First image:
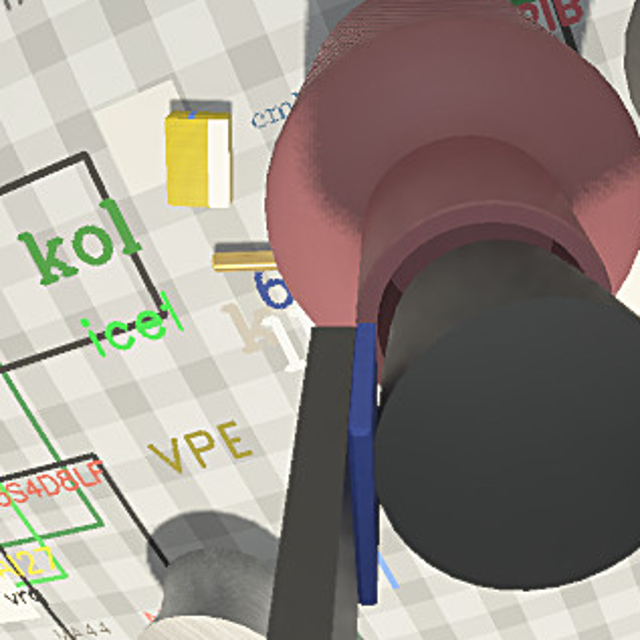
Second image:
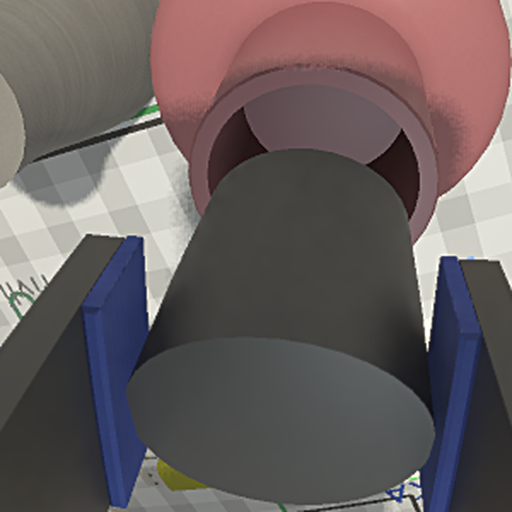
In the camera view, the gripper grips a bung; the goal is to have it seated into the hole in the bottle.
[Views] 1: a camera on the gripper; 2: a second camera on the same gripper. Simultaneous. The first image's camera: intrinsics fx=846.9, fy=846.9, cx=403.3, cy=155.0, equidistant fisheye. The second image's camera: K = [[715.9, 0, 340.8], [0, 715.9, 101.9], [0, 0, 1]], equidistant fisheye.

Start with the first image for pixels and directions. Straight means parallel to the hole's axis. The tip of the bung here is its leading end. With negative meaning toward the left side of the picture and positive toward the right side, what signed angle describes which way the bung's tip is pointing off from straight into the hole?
-3°
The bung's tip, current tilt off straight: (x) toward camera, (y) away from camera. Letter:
y
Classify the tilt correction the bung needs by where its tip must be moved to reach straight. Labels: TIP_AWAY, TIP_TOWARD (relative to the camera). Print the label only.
TIP_TOWARD
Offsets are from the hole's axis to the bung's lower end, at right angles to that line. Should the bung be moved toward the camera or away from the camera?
away from the camera
